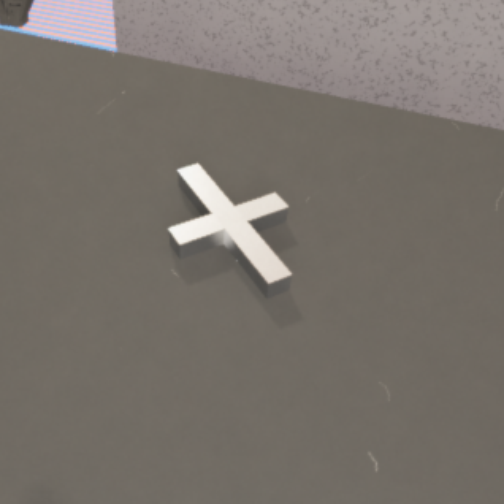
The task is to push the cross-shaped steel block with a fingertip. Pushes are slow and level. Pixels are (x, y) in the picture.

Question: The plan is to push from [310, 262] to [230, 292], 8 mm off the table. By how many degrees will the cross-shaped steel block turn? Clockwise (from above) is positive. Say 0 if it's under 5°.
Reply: 35
